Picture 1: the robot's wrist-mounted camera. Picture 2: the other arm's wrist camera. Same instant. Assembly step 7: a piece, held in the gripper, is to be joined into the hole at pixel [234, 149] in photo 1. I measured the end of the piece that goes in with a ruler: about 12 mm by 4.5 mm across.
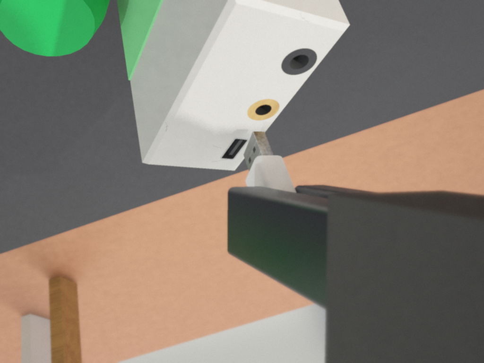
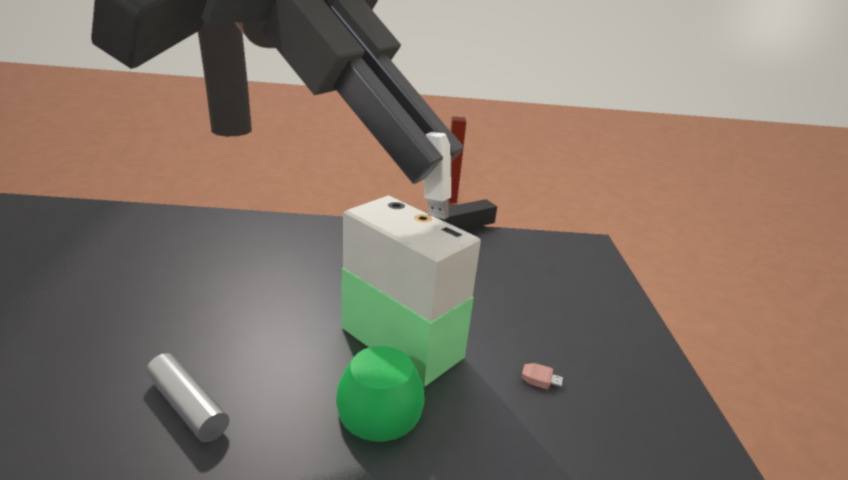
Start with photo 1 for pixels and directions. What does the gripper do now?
Swing the piece's rear end 3.3° left and 7.3° to the far side, pivoting on its leading end. Twist it 8.5° clockwise, as seen from its rear end. Move the piece 0.74 cm left and 0.91 cm to the far side. Then slide it straight in.
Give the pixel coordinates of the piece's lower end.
(253, 143)
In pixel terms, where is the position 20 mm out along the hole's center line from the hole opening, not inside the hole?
(246, 195)
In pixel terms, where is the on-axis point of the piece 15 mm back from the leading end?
(265, 175)
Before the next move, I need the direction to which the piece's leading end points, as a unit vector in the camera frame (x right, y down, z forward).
[-0.25, -0.77, 0.59]
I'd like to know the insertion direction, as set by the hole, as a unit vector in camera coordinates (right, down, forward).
[-0.22, -0.85, 0.48]
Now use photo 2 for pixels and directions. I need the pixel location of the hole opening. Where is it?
(451, 232)
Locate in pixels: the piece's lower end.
(438, 216)
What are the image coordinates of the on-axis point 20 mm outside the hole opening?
(455, 201)
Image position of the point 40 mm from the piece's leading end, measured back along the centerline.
(436, 150)
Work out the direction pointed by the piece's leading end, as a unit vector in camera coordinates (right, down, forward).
[0.04, 0.91, 0.42]
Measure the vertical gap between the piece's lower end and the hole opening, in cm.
0.56 cm
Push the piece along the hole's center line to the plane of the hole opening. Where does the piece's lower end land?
(437, 224)
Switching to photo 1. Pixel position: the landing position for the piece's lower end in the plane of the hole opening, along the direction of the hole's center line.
(249, 130)
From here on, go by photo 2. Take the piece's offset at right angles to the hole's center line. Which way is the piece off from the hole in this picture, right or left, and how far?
Left, 8.8 mm
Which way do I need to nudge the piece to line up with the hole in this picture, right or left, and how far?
Right, 8.8 mm
